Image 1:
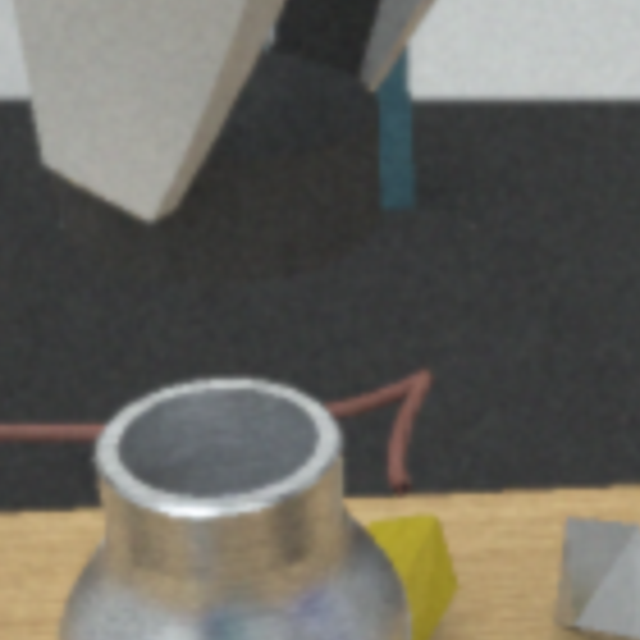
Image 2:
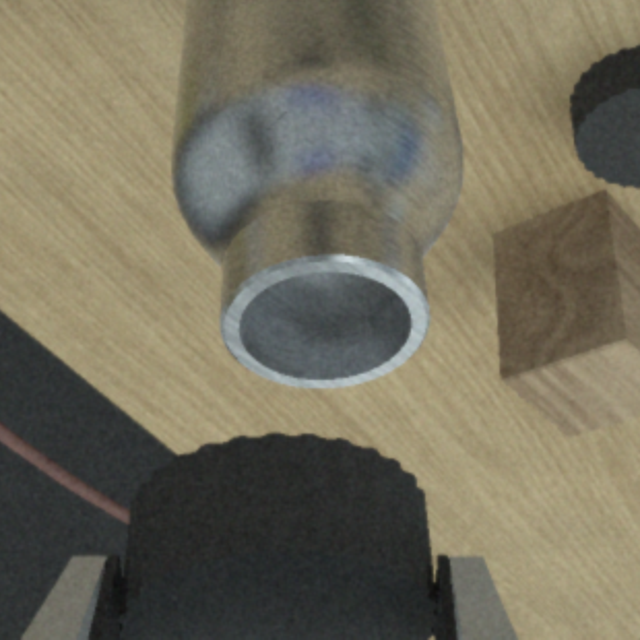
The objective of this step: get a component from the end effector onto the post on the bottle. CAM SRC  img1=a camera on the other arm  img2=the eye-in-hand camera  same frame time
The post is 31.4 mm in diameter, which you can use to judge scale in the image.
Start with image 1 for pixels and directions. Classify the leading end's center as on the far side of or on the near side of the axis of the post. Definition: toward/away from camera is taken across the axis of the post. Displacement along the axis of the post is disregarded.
Far side
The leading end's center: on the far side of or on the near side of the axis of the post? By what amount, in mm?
Far side, 6 mm
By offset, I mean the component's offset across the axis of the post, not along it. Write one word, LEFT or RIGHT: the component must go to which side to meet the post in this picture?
LEFT
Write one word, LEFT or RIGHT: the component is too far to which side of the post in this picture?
RIGHT
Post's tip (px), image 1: (220, 439)
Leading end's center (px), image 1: (225, 214)
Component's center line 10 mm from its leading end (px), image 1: (218, 137)
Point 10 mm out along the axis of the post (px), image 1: (213, 374)
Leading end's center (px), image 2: (279, 515)
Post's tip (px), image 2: (325, 328)
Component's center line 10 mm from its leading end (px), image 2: (279, 590)
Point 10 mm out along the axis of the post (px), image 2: (328, 385)
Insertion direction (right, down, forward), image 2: [-0.05, -0.67, 0.74]
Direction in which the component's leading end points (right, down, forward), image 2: [-0.05, -0.67, 0.74]
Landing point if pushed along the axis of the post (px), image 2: (278, 334)
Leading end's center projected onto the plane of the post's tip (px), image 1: (242, 411)
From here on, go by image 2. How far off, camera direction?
1 mm too far from the camera.
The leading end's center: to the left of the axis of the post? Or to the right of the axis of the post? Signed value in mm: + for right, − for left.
-7
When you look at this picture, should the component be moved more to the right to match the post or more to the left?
right
